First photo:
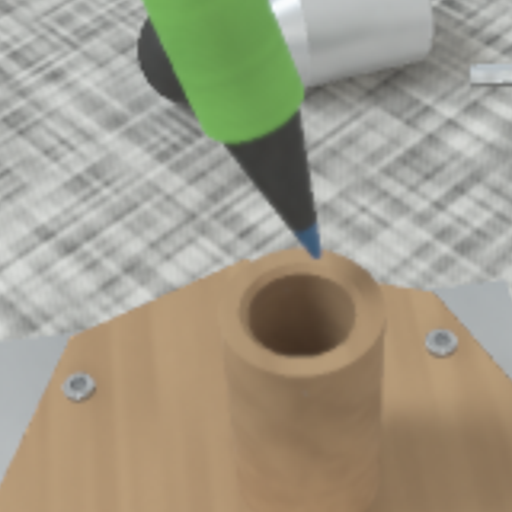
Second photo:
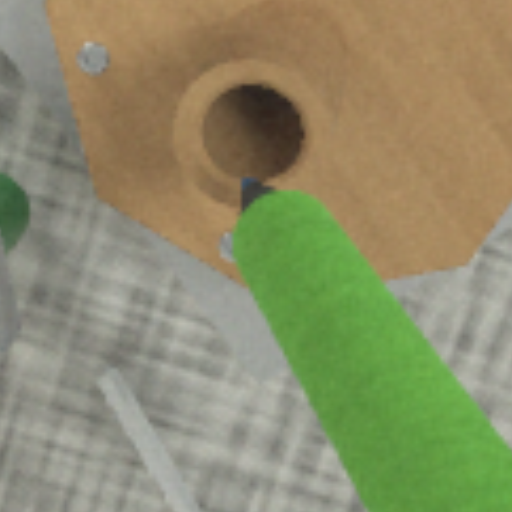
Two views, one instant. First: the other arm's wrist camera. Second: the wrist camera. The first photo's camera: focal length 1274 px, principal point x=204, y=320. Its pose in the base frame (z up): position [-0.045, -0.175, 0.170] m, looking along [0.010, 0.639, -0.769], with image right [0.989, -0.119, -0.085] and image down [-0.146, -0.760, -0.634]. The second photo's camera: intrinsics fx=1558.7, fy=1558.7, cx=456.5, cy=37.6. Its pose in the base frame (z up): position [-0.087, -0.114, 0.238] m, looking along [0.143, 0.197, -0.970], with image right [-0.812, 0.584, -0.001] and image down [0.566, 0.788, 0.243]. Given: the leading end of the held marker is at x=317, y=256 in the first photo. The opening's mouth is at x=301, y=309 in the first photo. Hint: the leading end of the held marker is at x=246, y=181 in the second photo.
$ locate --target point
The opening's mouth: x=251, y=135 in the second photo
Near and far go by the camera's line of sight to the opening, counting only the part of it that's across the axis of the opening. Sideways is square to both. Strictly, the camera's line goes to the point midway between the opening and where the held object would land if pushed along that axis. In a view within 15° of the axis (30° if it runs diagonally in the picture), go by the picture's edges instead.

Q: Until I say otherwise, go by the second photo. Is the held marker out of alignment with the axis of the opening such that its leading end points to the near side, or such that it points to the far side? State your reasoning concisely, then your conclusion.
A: Leading end at x=246, y=181
50 mm back along its center line: x=352, y=346
If it were straight, that would be at x=170, y=372
The difference has a component of 75.5 px to the near side
At about 10.46 px/mm, that's 75.5 / 10.46 = 7.2 mm
Its tail end leans asin(7.2 / 50) = 8° that way, so its leading end points to the far side
Final answer: far side
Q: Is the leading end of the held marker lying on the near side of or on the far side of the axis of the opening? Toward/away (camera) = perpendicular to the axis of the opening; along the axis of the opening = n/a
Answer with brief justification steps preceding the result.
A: The second photo: leading end at x=246, y=181, opening at x=251, y=135
The first photo: leading end at x=317, y=256, opening at x=301, y=309
Let g be the gap along the axis, d the offset away from the second photo's camera, and s the offset to the right in the second photo
s ≈ 1.5 mm
In the second photo it looks 5.2 mm out along the axis: 0.33 g + 0.94 d - 0.01 s = 5.2
In the first photo it looks 5.9 mm out along the axis: 0.64 g + 0.49 d + 0.6 s = 5.9
Solving: g = 4.9 mm, d = 3.8 mm
Final answer: far side
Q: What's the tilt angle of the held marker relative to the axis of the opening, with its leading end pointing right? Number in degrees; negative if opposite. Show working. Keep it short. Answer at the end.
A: Leading end at x=246, y=181
50 mm back along its center line: x=352, y=346
If it were straight, that would be at x=170, y=372
The difference has a component of 159.0 px right
At about 11.35 px/mm, that's 159.0 / 11.35 = 14.0 mm
Its tail end leans asin(14.0 / 50) = 16° that way, so its leading end points left
Final answer: -16
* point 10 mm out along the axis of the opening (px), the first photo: x=298, y=250
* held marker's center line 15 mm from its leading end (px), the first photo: x=273, y=154
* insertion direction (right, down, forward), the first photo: [0.09, 0.63, 0.77]
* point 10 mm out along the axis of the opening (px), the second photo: x=240, y=162
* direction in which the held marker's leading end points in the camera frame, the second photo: [-0.31, -0.21, 0.93]
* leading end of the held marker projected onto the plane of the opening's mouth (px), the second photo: x=251, y=168
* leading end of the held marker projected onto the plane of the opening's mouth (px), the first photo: x=318, y=284
